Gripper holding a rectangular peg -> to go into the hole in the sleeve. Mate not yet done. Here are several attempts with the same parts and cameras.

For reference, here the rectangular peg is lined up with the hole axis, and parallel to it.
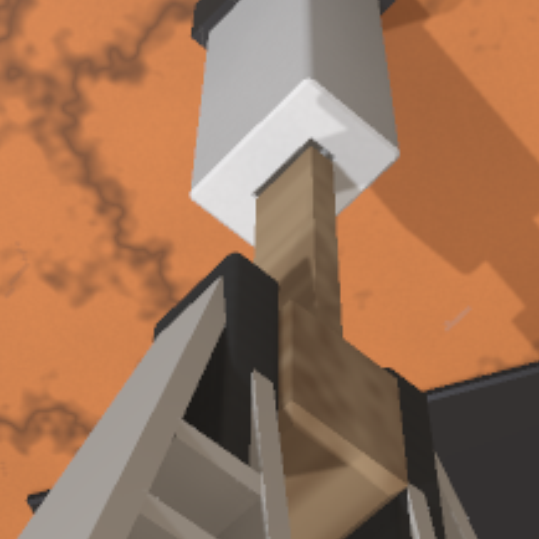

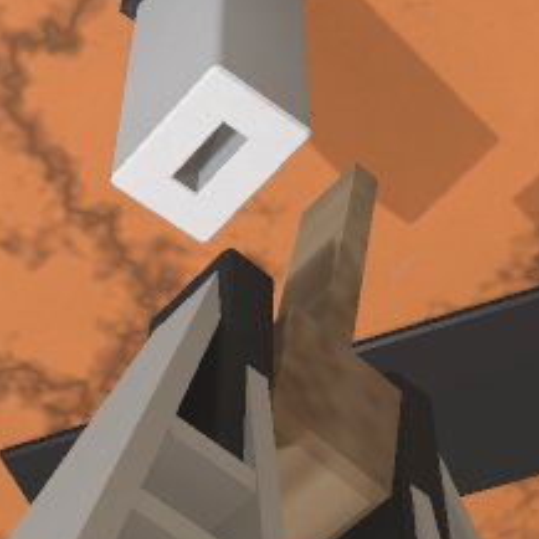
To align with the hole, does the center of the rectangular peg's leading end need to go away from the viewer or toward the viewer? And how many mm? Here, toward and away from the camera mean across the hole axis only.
0.9 mm toward
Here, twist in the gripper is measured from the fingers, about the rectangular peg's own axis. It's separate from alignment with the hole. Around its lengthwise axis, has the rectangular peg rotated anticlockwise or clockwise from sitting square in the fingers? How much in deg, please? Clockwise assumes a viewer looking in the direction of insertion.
1° anticlockwise
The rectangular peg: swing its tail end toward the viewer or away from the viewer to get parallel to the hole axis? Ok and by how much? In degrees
5° away
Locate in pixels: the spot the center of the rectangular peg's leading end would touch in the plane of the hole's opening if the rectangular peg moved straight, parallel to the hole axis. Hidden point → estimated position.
[337, 164]

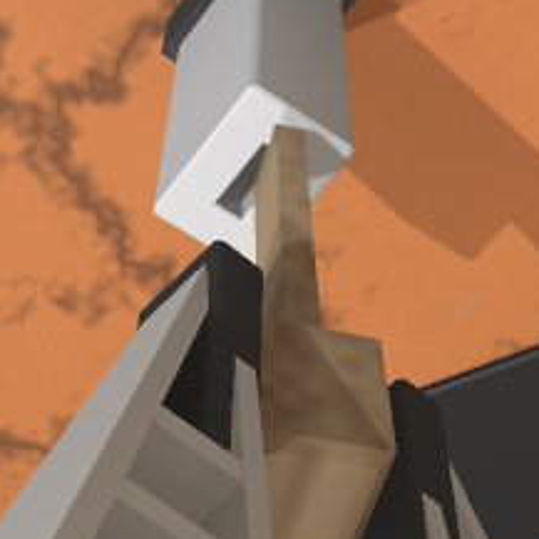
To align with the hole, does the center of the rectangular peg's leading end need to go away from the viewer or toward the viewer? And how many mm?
3.7 mm away
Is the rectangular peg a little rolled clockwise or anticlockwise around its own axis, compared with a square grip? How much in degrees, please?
27° anticlockwise
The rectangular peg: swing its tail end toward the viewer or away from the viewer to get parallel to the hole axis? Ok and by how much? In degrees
4° toward
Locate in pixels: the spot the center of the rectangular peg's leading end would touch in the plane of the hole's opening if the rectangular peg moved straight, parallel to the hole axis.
[278, 151]

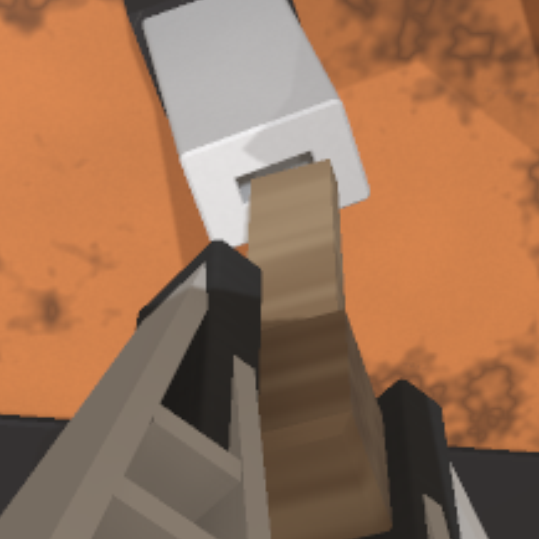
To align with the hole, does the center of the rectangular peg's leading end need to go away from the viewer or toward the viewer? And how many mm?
4.4 mm away
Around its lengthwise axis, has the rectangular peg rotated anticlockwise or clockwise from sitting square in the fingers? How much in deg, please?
31° clockwise
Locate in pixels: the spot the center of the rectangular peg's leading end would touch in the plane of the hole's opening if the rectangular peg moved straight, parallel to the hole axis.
[276, 139]

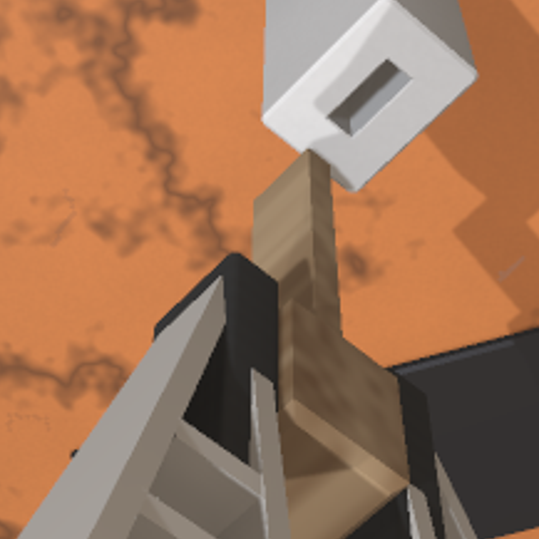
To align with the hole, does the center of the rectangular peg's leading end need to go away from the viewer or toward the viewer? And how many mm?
8.2 mm toward
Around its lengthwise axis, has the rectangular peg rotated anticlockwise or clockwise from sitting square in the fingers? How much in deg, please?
0°
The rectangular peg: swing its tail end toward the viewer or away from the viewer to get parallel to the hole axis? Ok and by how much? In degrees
0°
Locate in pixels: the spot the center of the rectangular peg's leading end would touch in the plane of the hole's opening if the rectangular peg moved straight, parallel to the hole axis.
[291, 177]

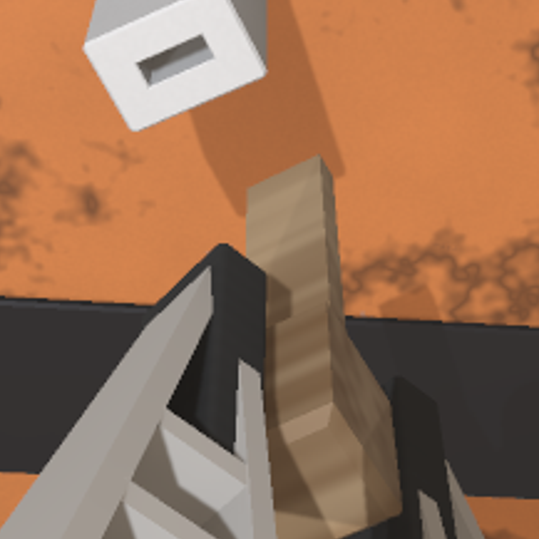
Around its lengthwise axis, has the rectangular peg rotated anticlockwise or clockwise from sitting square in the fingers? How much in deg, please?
20° clockwise
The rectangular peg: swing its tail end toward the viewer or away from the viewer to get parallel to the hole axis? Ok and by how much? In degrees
0°
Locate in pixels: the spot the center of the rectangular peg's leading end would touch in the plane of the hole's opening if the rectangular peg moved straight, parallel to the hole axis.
[286, 61]

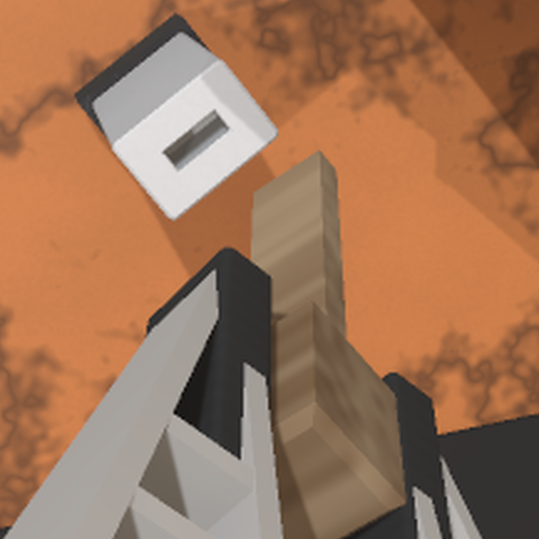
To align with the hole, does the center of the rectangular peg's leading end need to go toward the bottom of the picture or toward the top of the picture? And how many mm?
3.1 mm down
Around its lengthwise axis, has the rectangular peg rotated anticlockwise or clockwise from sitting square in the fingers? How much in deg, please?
11° clockwise
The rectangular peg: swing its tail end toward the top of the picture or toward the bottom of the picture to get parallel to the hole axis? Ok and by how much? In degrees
18° up
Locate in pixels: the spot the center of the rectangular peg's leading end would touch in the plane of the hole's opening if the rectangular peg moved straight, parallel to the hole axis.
[226, 116]

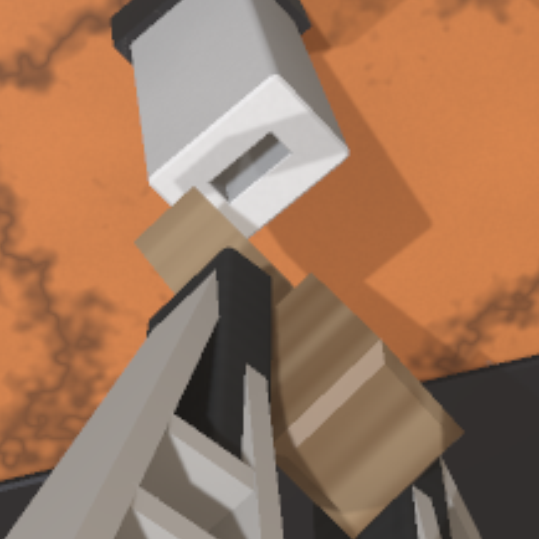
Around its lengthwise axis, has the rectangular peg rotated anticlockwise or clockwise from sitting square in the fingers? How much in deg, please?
9° clockwise
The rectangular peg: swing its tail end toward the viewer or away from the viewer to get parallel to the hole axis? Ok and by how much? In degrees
3° away
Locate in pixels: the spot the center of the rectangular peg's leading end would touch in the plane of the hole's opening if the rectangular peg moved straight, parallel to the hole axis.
[165, 179]
